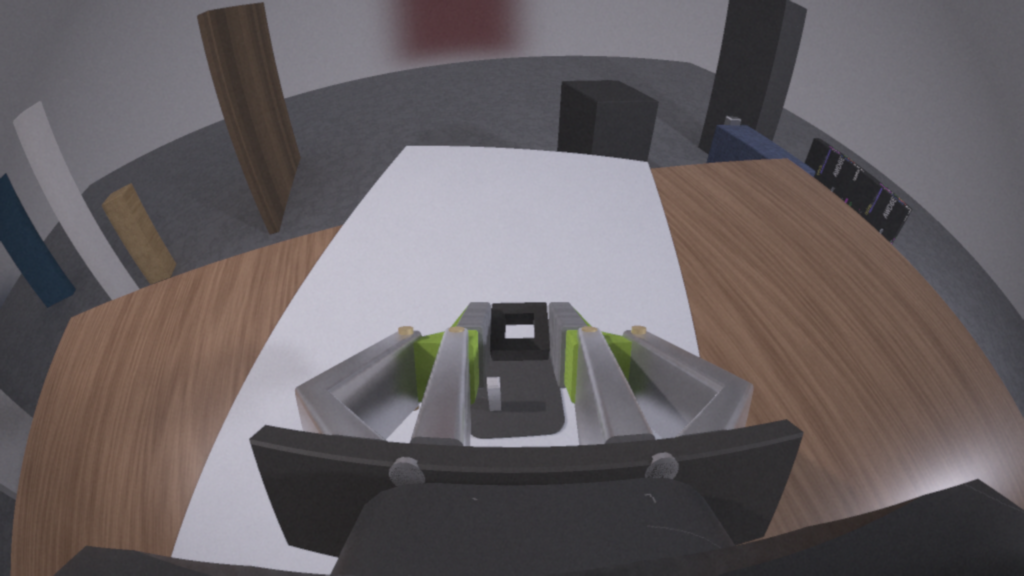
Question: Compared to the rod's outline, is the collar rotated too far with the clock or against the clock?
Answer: with

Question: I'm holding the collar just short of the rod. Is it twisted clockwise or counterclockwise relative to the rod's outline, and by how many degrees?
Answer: Clockwise, 4 degrees.

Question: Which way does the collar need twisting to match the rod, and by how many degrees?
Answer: Counterclockwise, 4°

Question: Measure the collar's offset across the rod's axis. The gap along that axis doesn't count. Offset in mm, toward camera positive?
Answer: 3 mm

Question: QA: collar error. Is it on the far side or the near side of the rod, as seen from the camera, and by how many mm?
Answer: Near side, 3 mm

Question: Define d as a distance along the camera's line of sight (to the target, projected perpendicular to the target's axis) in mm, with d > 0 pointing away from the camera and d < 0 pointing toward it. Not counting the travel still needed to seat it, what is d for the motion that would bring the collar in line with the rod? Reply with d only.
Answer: 3

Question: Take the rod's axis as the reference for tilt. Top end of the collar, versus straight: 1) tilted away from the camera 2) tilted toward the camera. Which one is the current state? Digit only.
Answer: 2

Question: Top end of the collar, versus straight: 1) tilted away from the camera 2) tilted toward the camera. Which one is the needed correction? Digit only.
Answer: 1

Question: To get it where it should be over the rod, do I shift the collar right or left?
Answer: left

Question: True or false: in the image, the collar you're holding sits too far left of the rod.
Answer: False
